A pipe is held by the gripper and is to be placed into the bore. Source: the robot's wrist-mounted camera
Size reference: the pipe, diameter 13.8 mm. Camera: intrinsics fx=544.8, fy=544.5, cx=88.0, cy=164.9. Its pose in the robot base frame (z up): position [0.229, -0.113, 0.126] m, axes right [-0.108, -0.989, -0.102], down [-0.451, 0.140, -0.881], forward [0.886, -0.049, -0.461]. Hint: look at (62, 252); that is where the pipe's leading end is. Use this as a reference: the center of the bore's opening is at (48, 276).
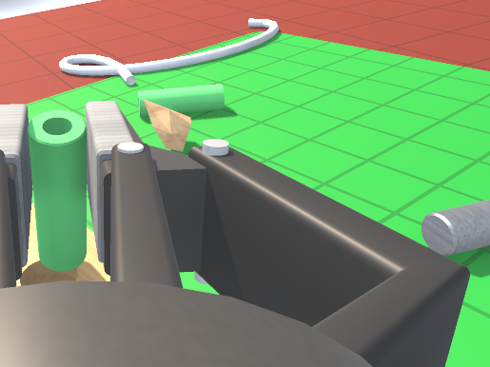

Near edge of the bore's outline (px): (51, 295)
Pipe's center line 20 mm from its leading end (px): (60, 203)
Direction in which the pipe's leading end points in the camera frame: [0.00, 0.75, 0.66]
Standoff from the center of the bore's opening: 5 mm
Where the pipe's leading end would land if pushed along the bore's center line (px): (64, 265)
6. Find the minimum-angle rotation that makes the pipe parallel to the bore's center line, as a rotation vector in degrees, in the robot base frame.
[-5, 14, 0]
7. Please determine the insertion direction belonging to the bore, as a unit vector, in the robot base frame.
[0.00, 0.00, -1.00]
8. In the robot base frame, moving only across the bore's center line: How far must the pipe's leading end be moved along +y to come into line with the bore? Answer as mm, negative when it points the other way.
5
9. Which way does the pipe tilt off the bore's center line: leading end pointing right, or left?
Left
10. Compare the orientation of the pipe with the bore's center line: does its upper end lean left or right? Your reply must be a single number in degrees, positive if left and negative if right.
-4
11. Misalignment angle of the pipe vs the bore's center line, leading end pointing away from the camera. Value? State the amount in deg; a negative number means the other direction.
14
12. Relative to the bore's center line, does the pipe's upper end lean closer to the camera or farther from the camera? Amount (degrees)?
14 deg closer
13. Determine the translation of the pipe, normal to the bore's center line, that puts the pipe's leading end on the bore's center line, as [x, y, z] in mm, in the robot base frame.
[-3.5, 4.8, 0.0]
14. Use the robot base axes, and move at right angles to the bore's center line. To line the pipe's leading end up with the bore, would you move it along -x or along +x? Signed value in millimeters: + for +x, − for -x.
-4
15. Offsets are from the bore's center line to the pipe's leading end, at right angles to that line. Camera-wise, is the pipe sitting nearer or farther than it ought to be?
farther
